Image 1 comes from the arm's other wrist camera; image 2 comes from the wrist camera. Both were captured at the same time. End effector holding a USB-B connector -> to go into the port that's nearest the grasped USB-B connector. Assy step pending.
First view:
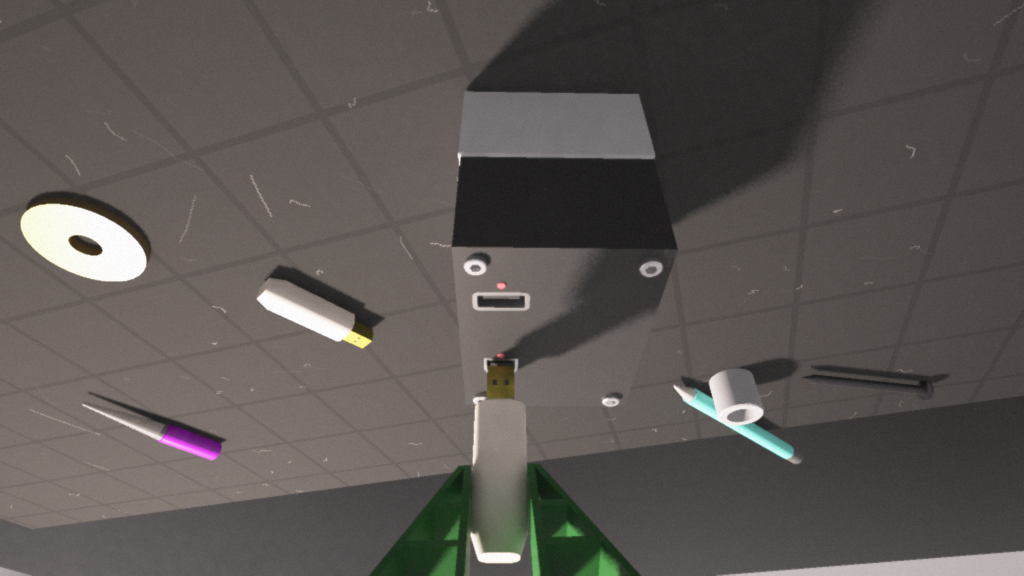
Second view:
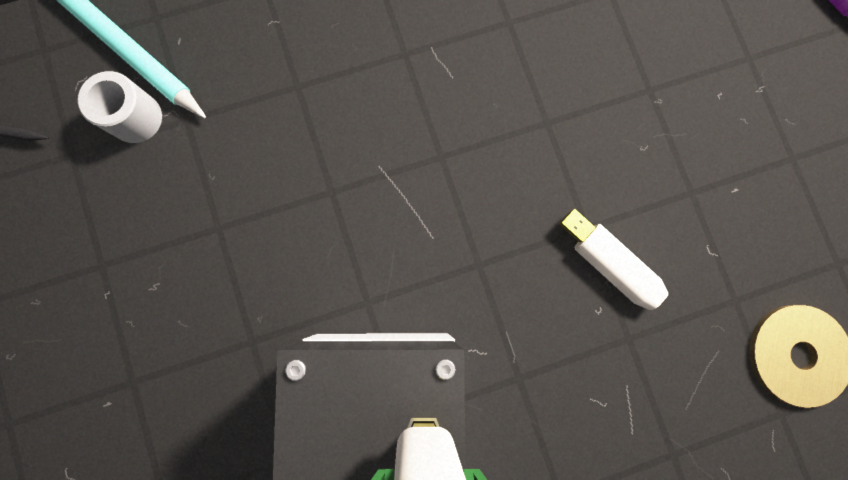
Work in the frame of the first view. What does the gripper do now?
It's lined up and straight, so slide it straight in.
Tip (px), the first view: (500, 372)
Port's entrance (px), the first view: (500, 367)
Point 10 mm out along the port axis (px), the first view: (500, 396)
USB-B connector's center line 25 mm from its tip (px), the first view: (500, 450)
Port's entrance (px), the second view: (423, 435)
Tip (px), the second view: (423, 437)
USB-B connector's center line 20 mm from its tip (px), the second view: (426, 459)
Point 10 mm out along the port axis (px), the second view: (424, 445)
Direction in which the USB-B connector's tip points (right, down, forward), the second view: [-0.03, 0.12, 0.99]
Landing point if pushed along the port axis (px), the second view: (423, 435)
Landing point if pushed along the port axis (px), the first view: (500, 367)
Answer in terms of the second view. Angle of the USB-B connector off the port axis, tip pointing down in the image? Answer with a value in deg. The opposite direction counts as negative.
0
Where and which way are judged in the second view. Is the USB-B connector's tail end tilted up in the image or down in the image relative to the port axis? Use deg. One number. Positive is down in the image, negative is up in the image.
0
